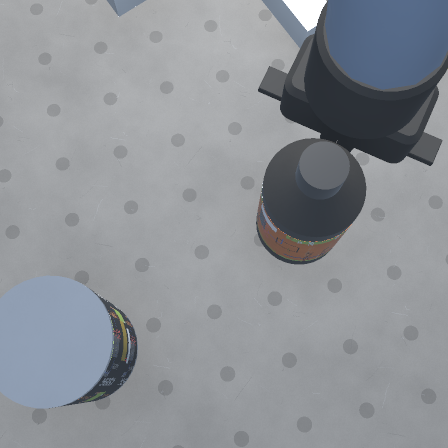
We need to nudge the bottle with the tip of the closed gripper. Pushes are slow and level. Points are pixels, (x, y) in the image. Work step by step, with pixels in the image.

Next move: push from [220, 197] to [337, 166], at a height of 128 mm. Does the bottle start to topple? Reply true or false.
Center of mass: [306, 203]
The push is 128 mm up, and the edge of the base is 32 mm past the center of mass.
Tipping takes table friction over about 0.2, and most tables have more.
Answer: true
